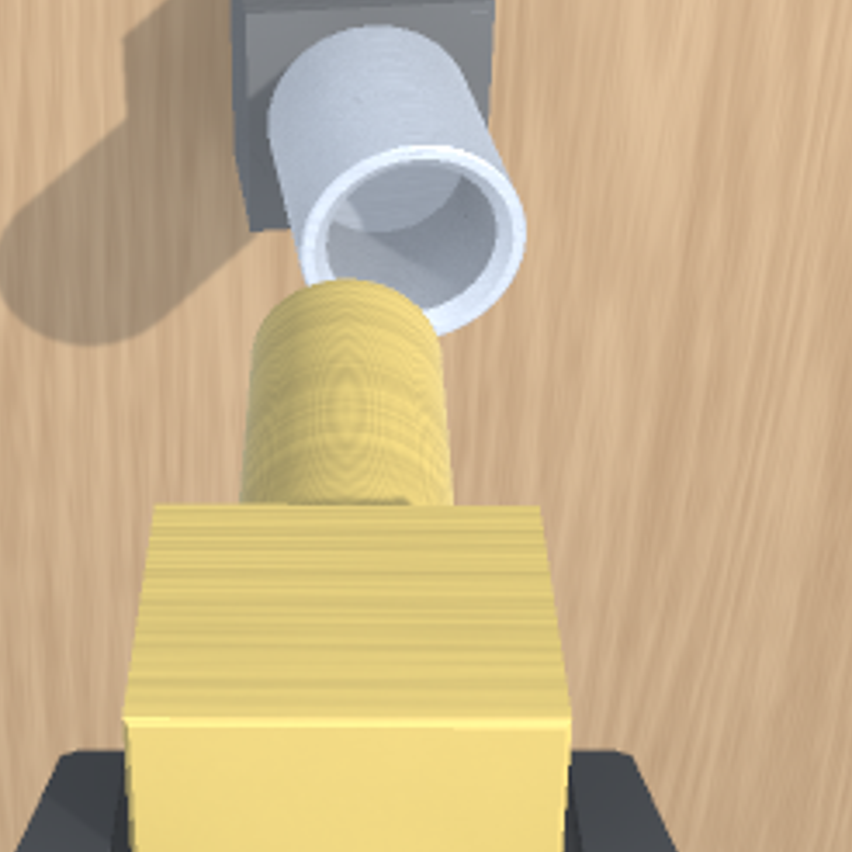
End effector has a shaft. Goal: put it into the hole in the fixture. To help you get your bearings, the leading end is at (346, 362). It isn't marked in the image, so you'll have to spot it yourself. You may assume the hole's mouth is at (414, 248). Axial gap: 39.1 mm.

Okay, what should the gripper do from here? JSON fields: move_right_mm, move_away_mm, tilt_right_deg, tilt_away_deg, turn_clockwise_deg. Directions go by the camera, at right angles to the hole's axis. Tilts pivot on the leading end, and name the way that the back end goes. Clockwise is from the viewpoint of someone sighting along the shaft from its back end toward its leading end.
{"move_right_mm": 12.7, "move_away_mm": 13.2, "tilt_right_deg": 7, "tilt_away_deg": 6, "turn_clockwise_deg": 0}
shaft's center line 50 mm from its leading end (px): (346, 636)
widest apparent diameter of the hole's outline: 174 px
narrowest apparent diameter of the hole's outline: 144 px
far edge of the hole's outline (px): (434, 316)
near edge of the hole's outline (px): (393, 176)
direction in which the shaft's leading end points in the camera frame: [0.00, -0.46, 0.89]
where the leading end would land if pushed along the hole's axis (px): (303, 197)
